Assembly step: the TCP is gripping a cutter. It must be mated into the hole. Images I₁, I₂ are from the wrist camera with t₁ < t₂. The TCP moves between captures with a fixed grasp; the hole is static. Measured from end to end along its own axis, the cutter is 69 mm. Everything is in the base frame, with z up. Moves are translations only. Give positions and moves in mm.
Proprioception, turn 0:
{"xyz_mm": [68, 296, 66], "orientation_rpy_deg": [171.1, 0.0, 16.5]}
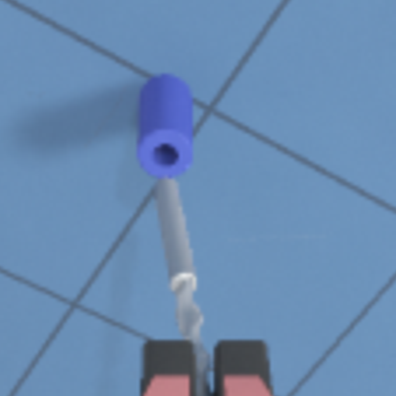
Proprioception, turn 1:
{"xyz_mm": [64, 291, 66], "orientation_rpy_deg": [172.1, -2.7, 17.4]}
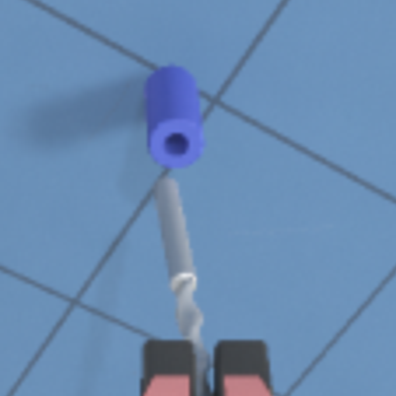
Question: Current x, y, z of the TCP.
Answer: [64, 291, 66]
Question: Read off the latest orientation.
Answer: [172.1, -2.7, 17.4]
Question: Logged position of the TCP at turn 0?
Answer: [68, 296, 66]
